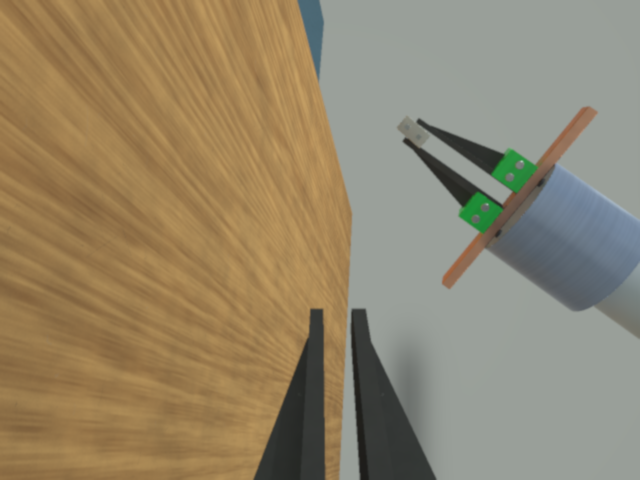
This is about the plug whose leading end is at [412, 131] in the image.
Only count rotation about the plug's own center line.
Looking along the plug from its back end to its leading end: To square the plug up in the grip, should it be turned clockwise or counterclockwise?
Clockwise
